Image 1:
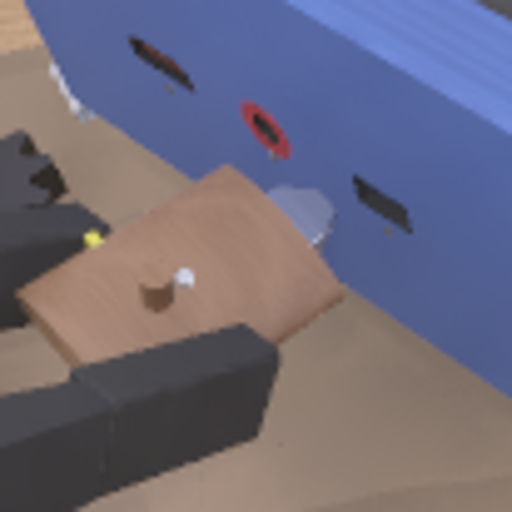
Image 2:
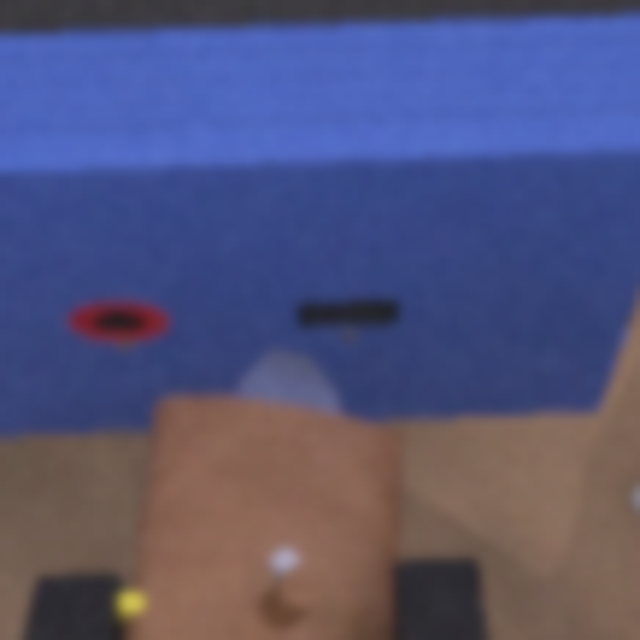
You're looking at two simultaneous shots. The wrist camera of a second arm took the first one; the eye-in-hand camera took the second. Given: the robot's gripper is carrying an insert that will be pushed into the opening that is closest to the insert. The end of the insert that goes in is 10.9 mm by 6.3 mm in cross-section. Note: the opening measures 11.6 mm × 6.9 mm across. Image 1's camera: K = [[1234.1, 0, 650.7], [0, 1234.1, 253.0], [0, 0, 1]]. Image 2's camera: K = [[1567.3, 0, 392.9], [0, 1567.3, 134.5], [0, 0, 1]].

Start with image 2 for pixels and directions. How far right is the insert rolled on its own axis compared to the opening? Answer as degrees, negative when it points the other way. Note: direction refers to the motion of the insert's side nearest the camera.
19

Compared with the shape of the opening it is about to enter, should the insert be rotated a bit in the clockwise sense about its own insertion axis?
No

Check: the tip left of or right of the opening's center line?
Left

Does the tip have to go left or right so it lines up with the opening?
Right

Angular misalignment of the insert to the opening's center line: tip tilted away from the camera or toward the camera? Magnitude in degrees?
Away, 4°

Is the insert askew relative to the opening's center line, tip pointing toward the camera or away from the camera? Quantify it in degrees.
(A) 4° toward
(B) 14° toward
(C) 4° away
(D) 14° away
C

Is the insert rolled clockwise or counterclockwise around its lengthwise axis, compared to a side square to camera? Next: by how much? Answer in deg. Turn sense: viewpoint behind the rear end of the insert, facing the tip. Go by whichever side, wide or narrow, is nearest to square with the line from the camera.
Unclear from this view: somewhere between 26° clockwise and 2° counterclockwise. A closer look or another angle would help.

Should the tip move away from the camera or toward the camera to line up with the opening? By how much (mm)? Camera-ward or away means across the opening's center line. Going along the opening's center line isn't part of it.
0 mm

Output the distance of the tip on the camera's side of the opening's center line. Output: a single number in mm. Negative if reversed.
0

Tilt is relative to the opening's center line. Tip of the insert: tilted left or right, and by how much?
Right by 5°
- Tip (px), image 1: (325, 203)
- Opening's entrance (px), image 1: (382, 204)
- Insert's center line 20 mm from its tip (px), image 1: (216, 276)
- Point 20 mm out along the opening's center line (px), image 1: (285, 289)
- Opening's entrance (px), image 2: (348, 313)
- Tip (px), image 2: (286, 357)
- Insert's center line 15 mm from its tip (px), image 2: (276, 486)
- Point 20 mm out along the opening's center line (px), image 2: (355, 487)
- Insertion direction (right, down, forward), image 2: [-0.05, -0.86, 0.50]
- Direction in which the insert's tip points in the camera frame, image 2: [0.03, -0.82, 0.57]
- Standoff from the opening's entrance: 5 mm
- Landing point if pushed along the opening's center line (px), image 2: (286, 316)
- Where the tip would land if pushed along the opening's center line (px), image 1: (349, 183)

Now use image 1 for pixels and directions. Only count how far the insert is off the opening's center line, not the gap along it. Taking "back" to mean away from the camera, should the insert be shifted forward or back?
forward
